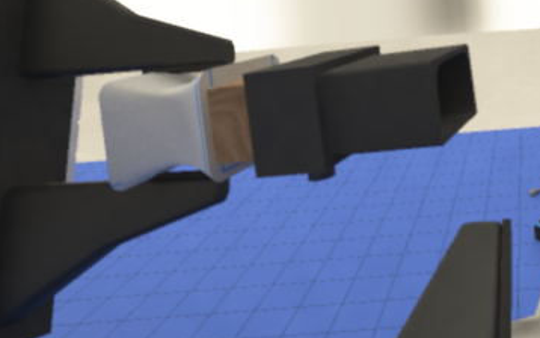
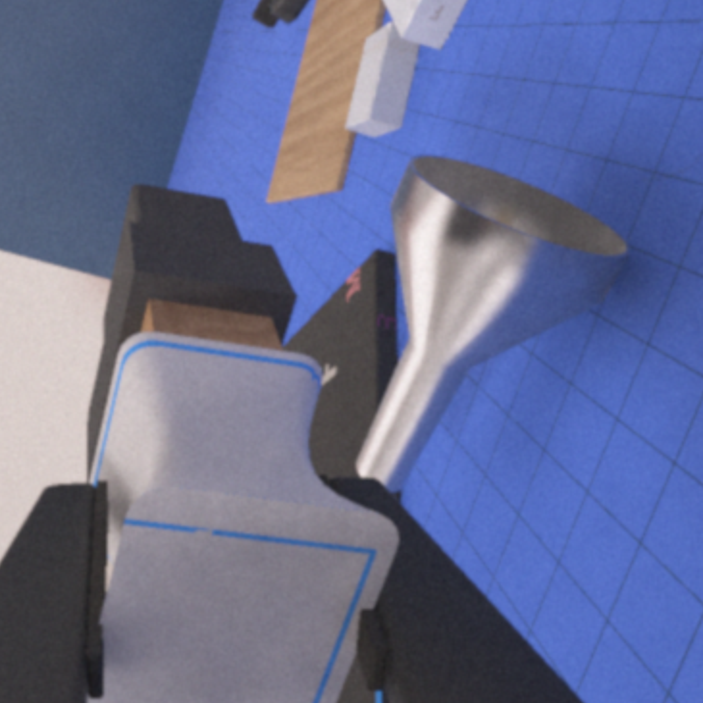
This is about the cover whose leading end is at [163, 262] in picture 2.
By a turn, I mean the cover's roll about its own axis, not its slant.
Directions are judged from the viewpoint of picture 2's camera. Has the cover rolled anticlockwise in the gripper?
No
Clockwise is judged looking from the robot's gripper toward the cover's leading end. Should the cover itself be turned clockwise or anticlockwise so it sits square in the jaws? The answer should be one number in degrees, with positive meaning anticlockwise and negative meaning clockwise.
12
